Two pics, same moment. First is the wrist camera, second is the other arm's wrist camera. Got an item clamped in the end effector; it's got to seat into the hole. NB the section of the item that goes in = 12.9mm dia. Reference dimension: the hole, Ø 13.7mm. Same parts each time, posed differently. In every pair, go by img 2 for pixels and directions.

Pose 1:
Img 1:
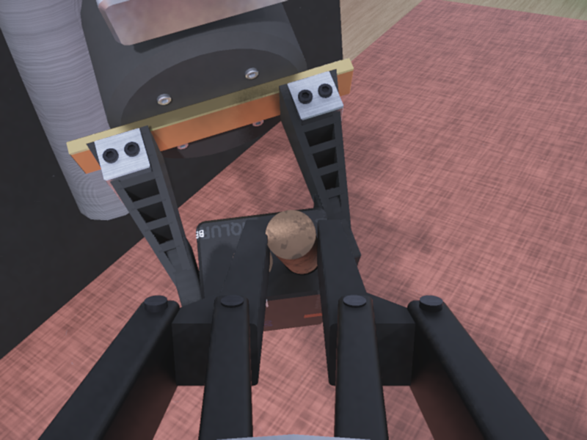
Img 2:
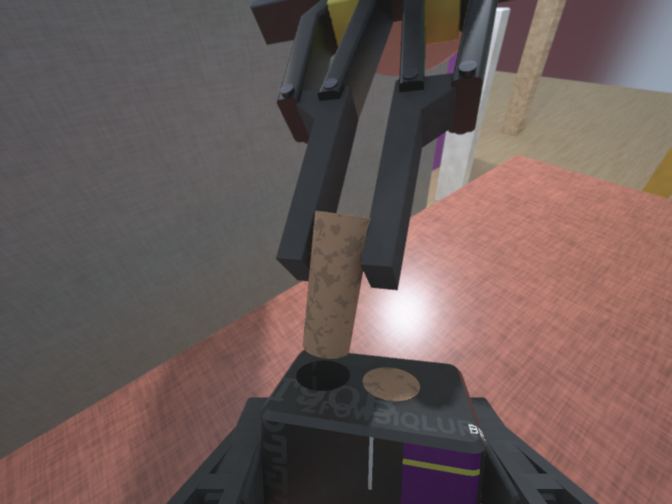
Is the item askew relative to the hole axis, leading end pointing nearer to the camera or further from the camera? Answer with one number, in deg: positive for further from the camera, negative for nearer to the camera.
-1.5

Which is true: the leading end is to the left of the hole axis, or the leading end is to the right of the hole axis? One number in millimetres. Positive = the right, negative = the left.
0.8
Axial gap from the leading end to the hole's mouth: 6.7 mm

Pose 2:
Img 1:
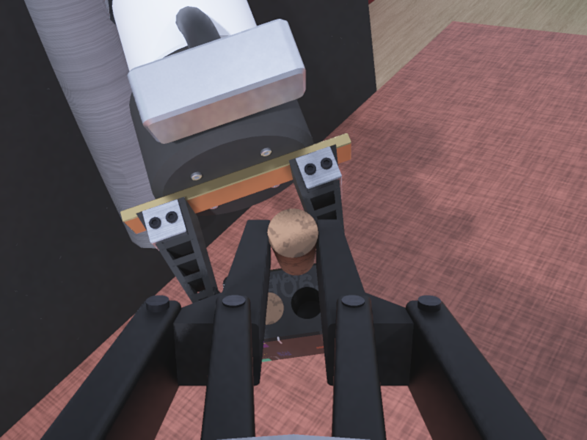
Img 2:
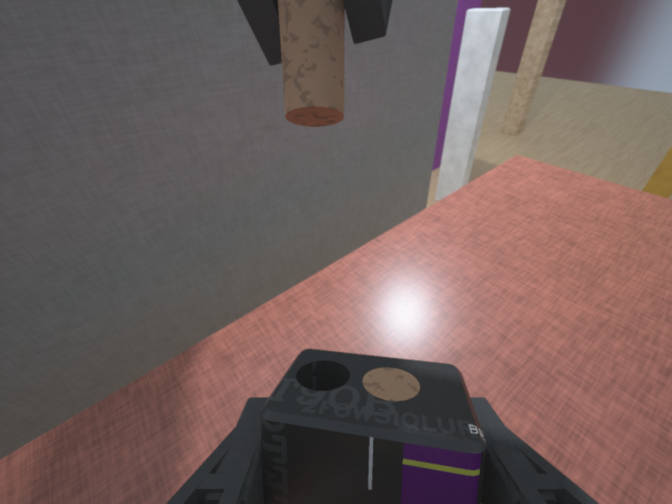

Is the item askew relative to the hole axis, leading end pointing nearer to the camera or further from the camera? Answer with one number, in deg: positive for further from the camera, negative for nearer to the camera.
-4.0

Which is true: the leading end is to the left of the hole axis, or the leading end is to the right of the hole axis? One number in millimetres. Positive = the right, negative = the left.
-1.7
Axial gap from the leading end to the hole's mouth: 60.3 mm

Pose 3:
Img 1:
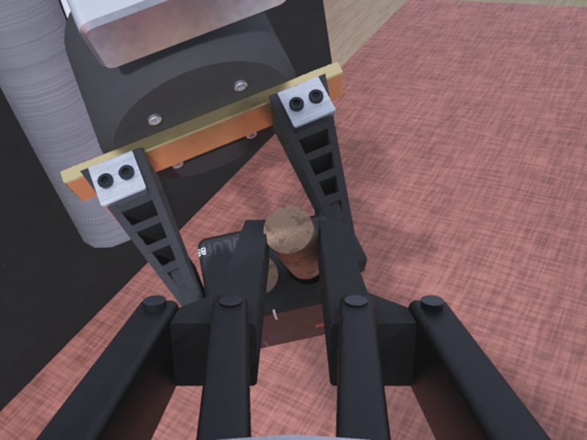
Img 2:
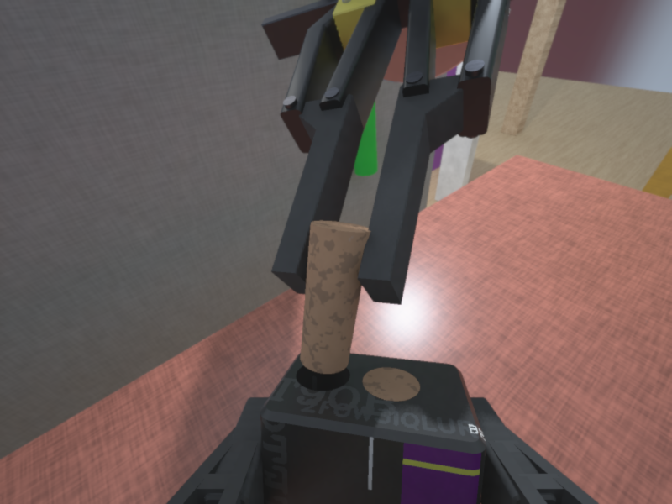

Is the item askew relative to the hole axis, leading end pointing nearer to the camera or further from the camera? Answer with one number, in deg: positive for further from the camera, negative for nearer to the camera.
4.0

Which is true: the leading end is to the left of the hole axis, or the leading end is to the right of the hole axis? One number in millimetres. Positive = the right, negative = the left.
0.3
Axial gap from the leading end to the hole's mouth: 4.4 mm

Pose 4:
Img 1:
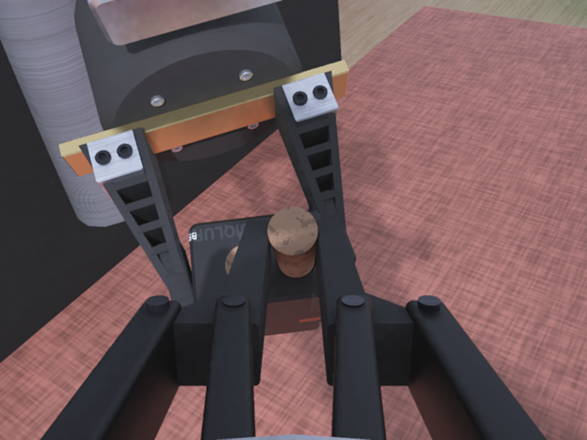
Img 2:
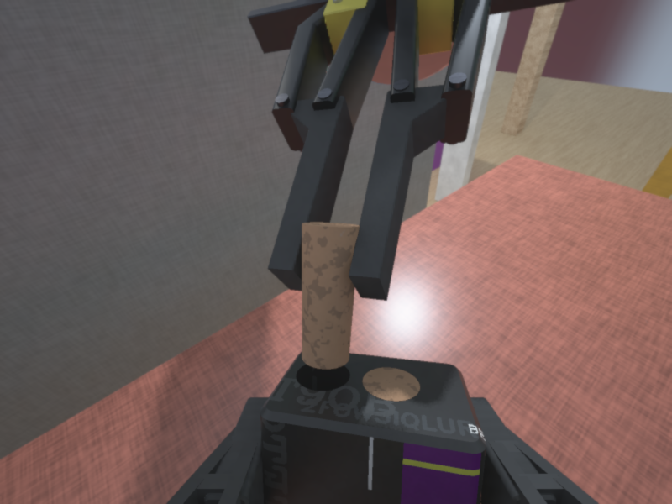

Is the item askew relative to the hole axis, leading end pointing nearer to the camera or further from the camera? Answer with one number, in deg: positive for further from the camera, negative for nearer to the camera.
-0.1

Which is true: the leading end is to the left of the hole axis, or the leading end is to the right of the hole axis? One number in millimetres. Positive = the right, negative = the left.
0.6
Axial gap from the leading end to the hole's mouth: 4.1 mm
